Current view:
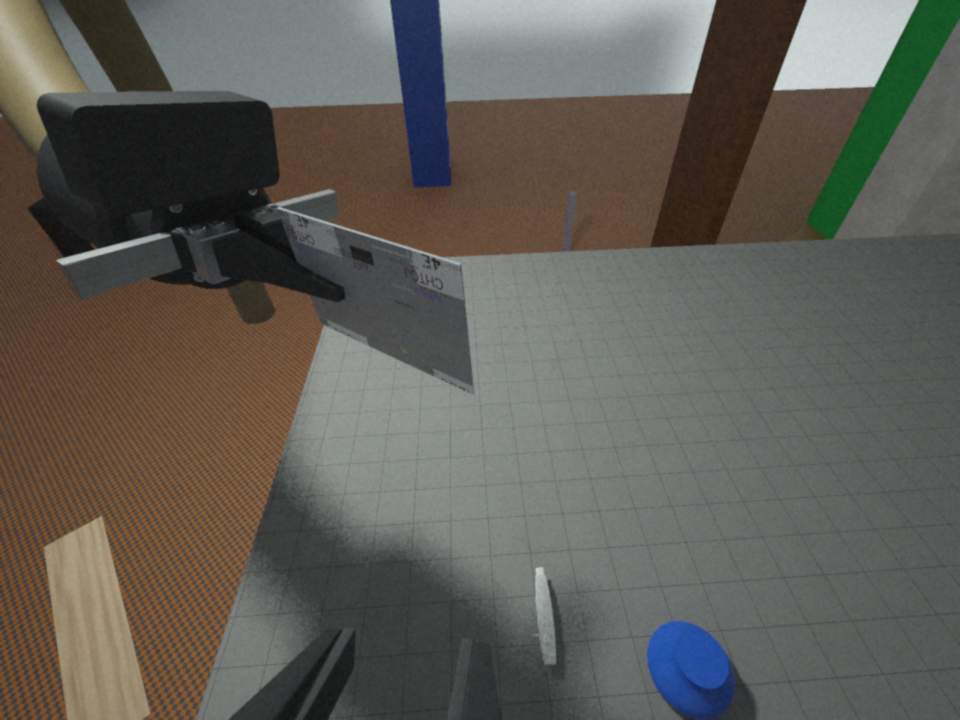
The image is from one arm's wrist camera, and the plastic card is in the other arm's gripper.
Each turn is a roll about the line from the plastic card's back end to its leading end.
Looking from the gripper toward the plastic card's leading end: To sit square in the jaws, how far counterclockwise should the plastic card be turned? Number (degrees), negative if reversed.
7.8

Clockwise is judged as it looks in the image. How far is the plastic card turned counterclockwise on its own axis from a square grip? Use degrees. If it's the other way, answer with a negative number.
7.8

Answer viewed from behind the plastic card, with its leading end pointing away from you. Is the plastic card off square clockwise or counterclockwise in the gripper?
clockwise
